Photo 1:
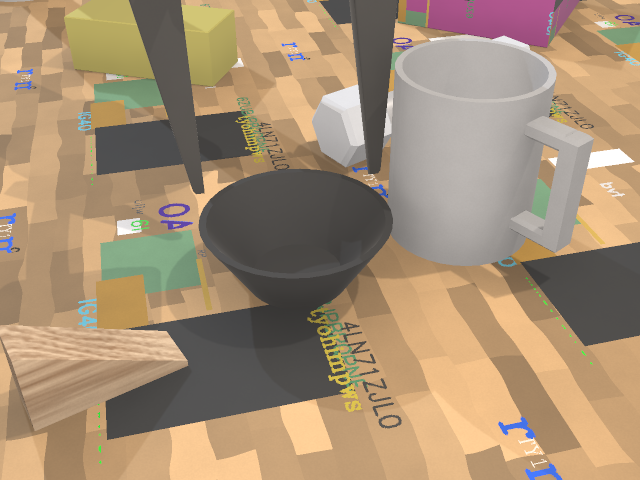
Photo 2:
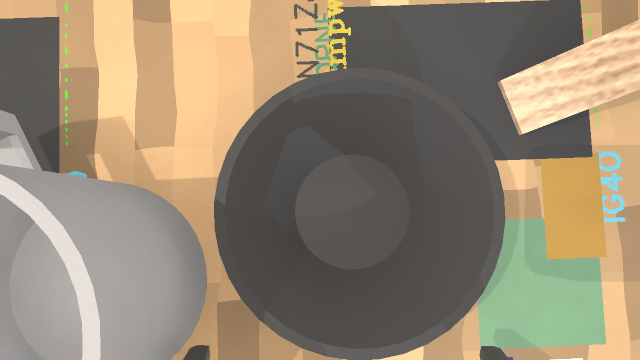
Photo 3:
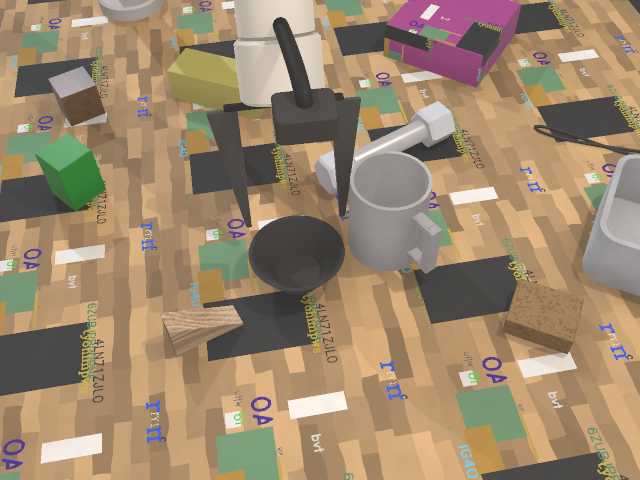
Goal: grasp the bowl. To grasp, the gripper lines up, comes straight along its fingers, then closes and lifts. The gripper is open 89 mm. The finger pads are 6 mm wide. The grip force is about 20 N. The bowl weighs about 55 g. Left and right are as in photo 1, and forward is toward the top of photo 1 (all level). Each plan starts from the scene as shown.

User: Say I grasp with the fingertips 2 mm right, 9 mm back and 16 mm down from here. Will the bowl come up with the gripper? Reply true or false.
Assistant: false

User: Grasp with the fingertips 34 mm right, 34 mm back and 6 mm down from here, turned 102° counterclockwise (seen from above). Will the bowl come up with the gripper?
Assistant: Yes

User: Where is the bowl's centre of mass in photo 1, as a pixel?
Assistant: (296, 250)

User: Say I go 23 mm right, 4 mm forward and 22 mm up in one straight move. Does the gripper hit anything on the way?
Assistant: Yes.
